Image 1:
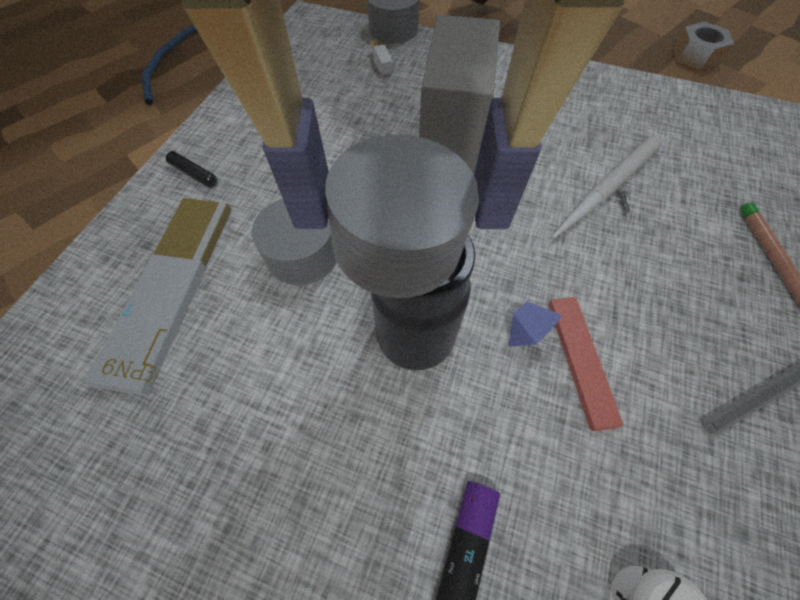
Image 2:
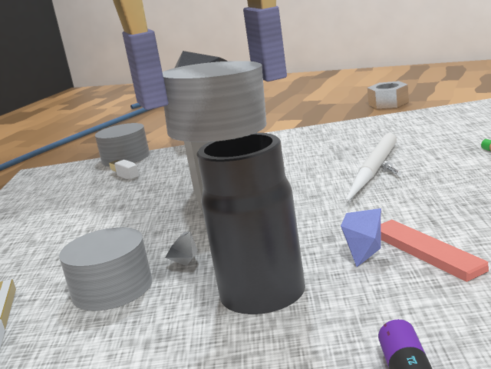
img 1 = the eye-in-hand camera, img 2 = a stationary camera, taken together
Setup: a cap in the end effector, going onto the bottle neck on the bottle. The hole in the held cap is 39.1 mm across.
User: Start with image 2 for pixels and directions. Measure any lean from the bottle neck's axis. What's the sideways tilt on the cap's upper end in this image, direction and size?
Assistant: Right, 3.9°
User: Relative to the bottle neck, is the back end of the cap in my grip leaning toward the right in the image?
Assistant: Yes
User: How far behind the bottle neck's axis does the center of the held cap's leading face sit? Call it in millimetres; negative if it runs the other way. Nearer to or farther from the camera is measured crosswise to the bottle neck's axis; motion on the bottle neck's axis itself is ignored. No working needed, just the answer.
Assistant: -6.4
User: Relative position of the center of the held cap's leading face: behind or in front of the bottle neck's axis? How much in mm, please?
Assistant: 6.4 mm in front
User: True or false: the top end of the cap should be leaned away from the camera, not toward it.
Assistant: False
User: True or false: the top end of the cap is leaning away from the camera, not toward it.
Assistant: True
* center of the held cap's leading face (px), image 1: [397, 242]
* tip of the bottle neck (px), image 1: [423, 251]
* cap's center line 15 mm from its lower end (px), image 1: [400, 212]
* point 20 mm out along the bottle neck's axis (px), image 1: [426, 215]
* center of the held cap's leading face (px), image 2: [217, 128]
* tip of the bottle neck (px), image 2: [238, 145]
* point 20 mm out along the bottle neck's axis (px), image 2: [231, 101]
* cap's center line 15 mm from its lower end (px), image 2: [213, 94]
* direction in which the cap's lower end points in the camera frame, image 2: [0.09, 0.94, 0.32]
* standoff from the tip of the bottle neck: 10.7 mm
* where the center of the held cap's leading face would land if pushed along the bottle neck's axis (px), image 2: [221, 152]
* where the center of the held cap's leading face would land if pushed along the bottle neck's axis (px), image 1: [397, 260]
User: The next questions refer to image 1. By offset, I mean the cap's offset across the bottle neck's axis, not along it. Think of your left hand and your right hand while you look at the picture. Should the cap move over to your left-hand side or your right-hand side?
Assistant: It should move over to the right-hand side.
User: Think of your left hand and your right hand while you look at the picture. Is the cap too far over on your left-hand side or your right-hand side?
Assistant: It's too far over on the left-hand side.
